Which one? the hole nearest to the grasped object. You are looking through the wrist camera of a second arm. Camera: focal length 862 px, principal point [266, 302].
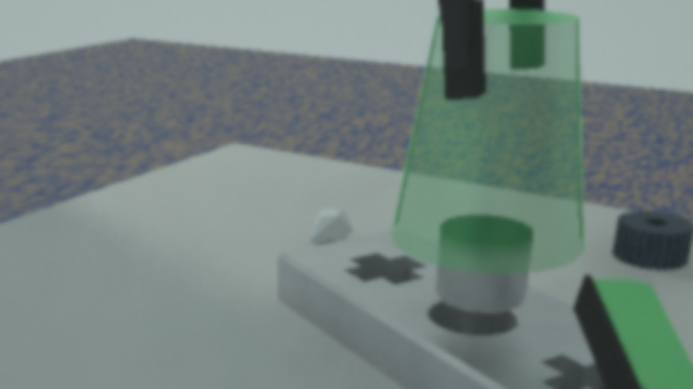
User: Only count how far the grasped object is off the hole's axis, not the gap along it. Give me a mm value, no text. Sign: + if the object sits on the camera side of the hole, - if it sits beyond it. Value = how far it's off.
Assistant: 8
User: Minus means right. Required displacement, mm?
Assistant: 2 mm
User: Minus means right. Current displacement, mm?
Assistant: -2 mm
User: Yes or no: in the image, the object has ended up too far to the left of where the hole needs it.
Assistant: No
